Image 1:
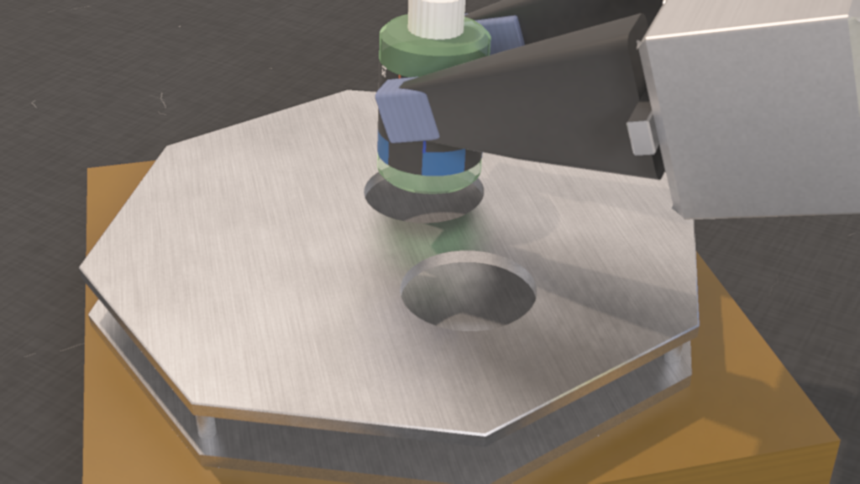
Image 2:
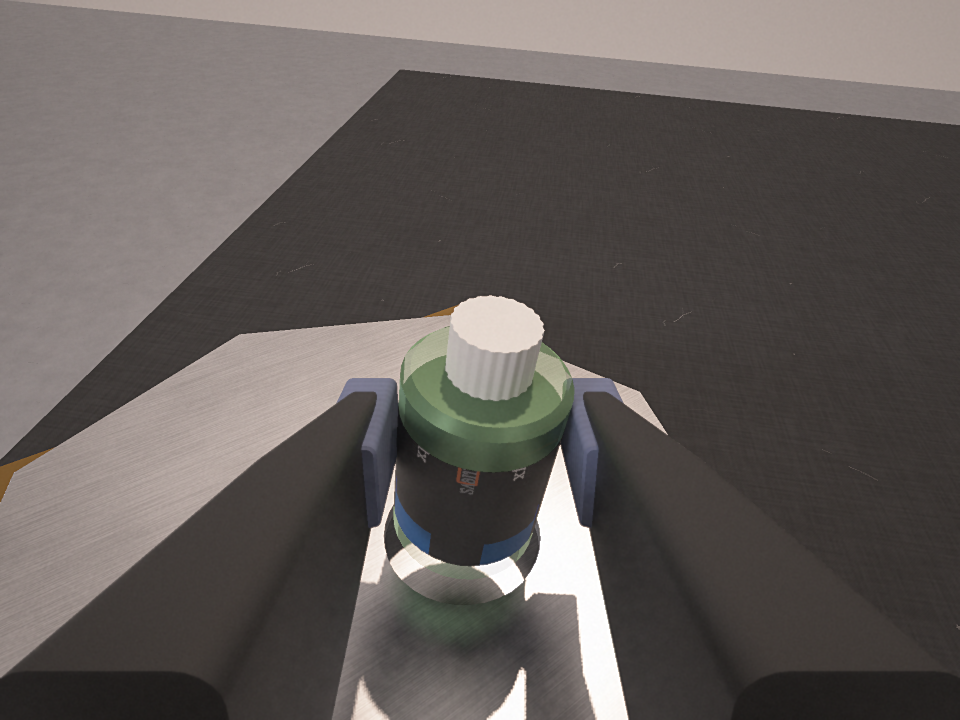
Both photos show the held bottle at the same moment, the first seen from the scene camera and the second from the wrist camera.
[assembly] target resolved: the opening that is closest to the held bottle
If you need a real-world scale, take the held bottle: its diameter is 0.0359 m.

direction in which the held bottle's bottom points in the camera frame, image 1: [-0.04, 0.86, 0.51]
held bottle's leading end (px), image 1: (428, 172)
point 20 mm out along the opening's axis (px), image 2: (465, 483)
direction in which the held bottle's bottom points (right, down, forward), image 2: [-0.12, 0.76, 0.64]
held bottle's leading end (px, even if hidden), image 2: (463, 519)
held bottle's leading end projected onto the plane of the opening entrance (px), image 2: (462, 537)
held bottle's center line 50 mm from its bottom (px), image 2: (488, 375)
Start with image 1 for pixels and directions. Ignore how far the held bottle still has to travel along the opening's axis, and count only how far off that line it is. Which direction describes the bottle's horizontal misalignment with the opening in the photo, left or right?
Right
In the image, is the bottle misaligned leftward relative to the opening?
No
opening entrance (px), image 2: (462, 531)
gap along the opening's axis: 7.9 mm
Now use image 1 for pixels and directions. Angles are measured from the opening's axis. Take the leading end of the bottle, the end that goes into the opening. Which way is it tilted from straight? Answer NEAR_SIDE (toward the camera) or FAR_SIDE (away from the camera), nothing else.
NEAR_SIDE
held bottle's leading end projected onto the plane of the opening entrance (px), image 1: (429, 191)
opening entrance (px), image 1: (424, 190)
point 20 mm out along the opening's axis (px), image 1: (423, 139)
